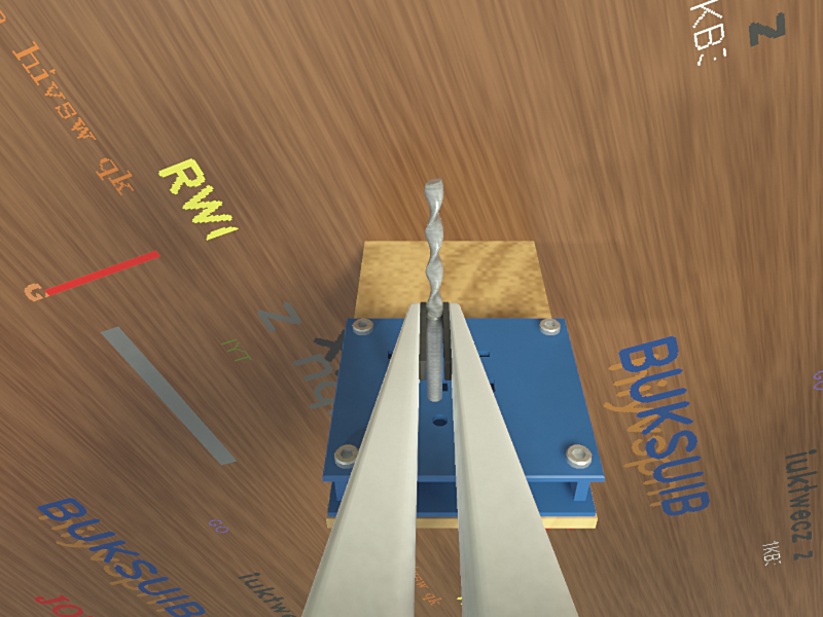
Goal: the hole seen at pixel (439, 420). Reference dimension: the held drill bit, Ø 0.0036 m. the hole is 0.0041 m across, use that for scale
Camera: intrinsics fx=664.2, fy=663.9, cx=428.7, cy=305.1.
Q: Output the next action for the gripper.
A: Move the held drill bit 1.3 mm to the right and 6.3 mm further from the camera. Then guide it straight in.
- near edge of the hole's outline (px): [439, 426]
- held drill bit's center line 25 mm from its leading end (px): [434, 315]
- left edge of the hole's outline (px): [431, 420]
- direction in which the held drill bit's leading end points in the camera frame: [0.01, 0.78, 0.62]
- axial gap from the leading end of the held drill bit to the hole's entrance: 15.0 mm
